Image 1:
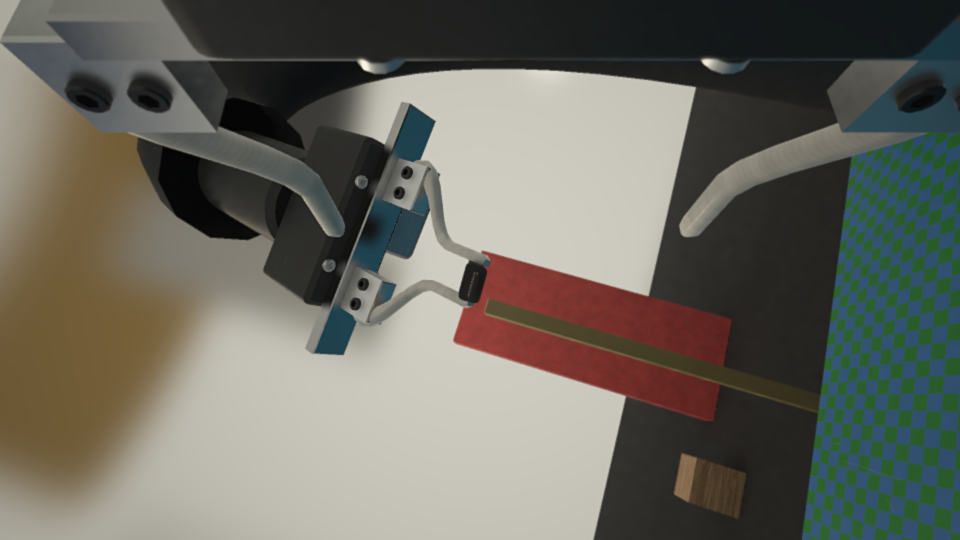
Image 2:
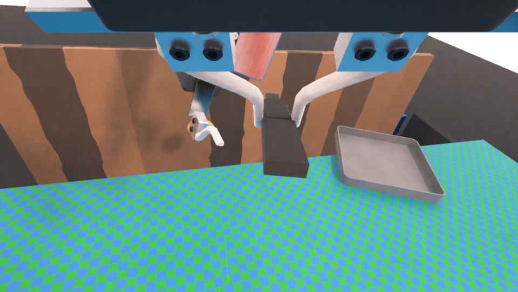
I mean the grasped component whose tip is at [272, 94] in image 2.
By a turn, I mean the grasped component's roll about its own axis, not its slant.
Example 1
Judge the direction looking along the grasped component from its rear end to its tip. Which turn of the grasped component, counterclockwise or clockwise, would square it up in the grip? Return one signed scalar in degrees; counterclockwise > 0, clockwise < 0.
6
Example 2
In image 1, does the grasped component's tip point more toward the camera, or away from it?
toward
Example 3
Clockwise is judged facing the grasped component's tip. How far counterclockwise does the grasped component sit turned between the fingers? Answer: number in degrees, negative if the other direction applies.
6
